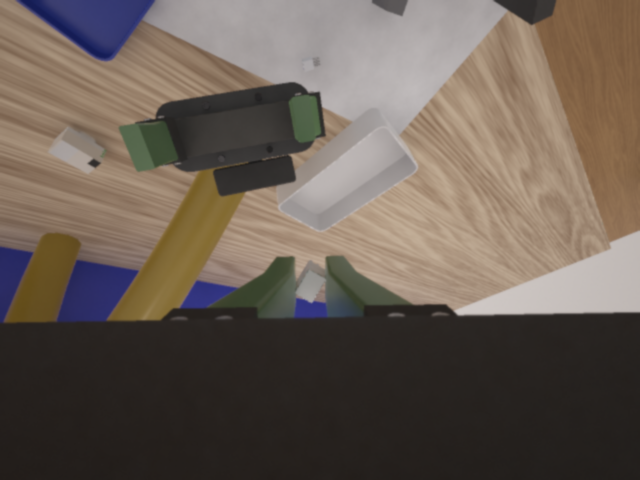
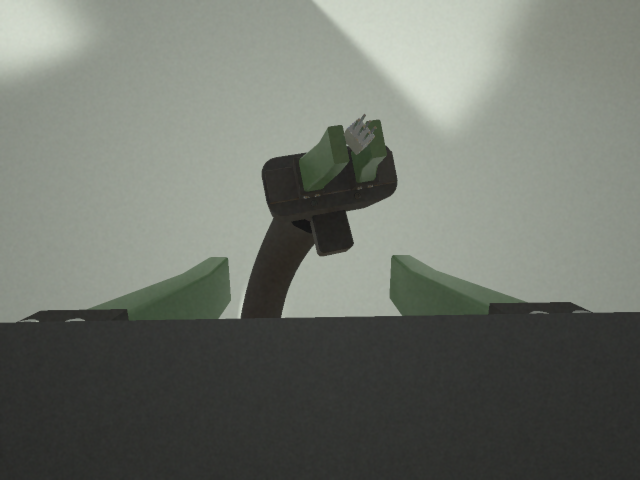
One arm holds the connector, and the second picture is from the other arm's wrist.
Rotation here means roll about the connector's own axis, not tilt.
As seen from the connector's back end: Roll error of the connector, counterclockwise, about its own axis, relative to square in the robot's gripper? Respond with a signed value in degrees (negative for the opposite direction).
-31
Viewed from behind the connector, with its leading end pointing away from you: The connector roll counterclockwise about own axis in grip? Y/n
no
